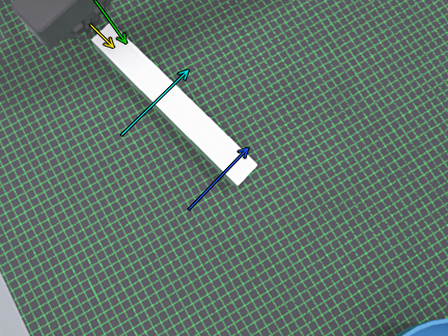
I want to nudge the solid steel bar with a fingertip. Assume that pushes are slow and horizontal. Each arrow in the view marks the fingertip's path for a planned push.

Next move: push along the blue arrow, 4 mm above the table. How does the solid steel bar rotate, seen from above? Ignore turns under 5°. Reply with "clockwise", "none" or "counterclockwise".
counterclockwise
